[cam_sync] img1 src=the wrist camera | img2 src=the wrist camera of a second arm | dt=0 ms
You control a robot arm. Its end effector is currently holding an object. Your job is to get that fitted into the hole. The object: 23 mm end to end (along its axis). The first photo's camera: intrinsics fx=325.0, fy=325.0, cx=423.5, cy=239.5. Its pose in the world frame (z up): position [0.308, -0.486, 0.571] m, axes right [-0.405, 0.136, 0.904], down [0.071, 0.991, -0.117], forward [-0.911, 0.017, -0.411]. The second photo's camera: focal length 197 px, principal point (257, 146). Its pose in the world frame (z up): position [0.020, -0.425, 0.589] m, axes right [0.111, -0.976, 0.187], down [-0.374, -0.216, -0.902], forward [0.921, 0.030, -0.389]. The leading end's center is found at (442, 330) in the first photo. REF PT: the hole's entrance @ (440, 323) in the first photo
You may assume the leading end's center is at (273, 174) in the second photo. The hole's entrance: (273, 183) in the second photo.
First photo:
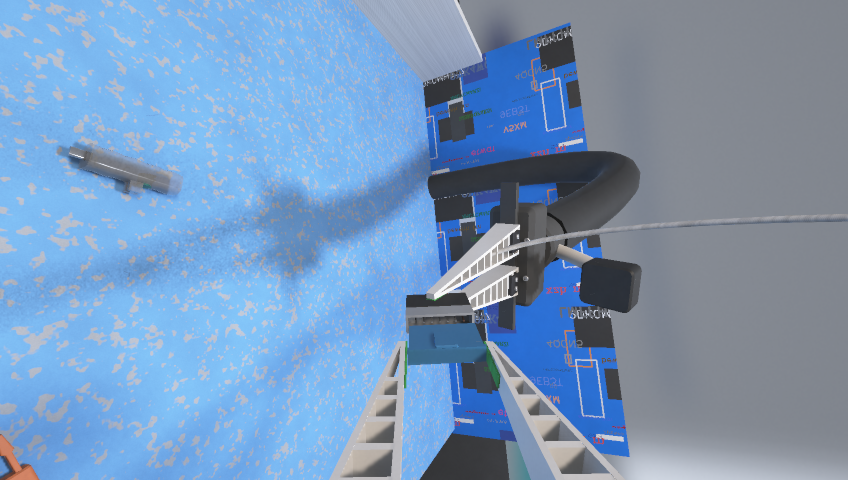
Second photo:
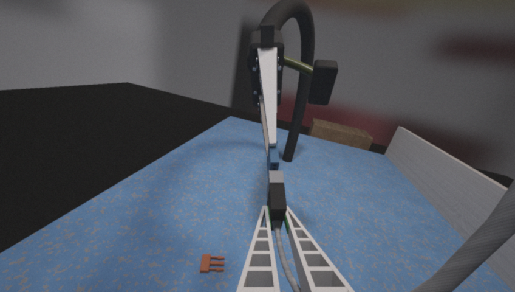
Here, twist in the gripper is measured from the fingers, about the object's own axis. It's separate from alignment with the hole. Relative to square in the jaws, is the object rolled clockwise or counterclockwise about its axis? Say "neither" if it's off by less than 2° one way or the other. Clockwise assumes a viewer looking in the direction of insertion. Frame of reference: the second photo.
counterclockwise

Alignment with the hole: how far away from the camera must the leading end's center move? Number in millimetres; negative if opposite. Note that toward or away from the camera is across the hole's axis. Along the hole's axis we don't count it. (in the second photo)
0.2
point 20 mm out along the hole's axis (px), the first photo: (444, 342)
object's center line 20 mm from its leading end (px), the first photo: (446, 352)
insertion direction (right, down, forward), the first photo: [-0.04, -0.20, 0.98]
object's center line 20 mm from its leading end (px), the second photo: (271, 155)
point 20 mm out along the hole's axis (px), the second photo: (272, 163)
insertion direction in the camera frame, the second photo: [0.00, 0.75, -0.67]
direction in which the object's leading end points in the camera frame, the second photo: [0.01, 0.75, -0.67]
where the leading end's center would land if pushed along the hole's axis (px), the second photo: (273, 183)
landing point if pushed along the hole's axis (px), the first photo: (440, 323)
